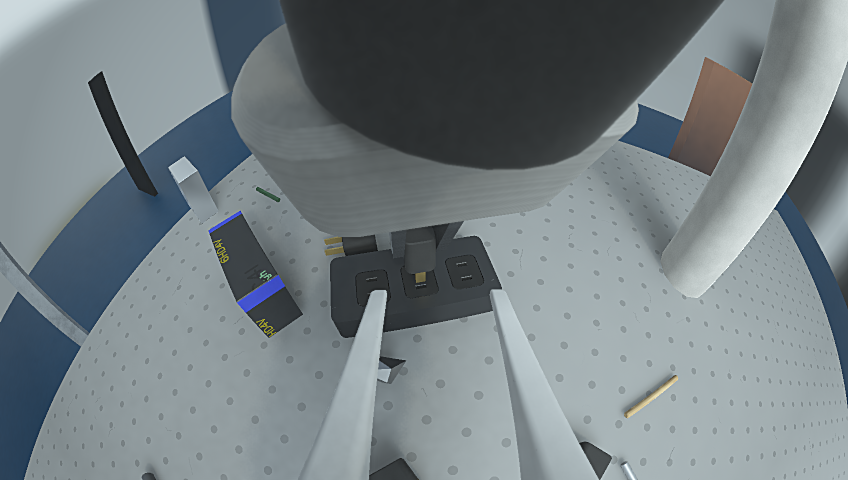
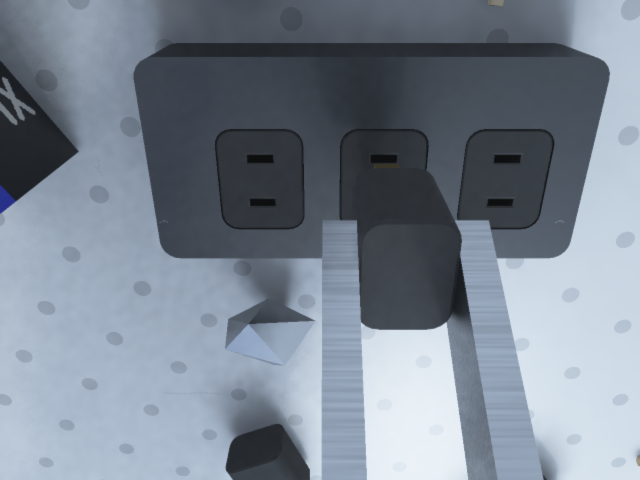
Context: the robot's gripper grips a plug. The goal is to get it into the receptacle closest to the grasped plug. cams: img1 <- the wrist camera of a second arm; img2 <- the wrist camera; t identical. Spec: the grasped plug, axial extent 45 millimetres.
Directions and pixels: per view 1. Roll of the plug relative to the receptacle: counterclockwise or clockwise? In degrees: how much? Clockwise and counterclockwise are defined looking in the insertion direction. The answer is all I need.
0 deg
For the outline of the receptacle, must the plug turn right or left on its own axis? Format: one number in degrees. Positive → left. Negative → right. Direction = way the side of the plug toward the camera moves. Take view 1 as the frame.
0
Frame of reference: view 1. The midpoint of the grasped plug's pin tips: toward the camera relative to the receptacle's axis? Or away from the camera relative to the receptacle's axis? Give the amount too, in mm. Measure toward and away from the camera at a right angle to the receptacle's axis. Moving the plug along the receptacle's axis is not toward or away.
away, 0.2 mm
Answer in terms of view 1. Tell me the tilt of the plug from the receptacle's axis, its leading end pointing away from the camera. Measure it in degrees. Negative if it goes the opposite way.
0
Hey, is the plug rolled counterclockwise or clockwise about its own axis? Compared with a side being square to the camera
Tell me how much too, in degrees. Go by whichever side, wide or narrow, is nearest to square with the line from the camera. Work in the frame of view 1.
counterclockwise, 9 deg
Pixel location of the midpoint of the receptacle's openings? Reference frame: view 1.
(419, 279)
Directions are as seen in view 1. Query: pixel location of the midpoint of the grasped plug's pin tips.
(418, 274)
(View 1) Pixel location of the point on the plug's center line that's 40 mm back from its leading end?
(417, 233)
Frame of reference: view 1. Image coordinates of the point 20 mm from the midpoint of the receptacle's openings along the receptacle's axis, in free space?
(418, 261)
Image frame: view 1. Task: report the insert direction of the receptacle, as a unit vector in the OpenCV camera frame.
[0.01, 0.68, 0.73]
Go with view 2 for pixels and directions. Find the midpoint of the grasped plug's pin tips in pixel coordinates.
(384, 189)
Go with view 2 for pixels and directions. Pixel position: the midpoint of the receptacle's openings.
(382, 181)
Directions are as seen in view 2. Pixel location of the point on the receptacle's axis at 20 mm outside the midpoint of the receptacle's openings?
(390, 211)
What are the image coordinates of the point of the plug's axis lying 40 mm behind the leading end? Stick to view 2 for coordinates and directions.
(404, 265)
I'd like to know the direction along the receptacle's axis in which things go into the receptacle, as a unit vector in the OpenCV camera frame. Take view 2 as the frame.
[0.00, -0.47, 0.88]
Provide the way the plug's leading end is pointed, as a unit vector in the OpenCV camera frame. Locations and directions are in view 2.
[0.00, -0.47, 0.88]
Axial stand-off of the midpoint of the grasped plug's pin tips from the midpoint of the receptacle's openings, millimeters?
6.0 mm
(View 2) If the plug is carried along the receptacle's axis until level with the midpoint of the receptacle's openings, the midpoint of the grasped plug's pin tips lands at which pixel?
(382, 180)
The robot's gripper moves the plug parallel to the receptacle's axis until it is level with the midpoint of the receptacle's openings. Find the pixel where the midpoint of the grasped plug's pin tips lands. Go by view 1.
(419, 279)
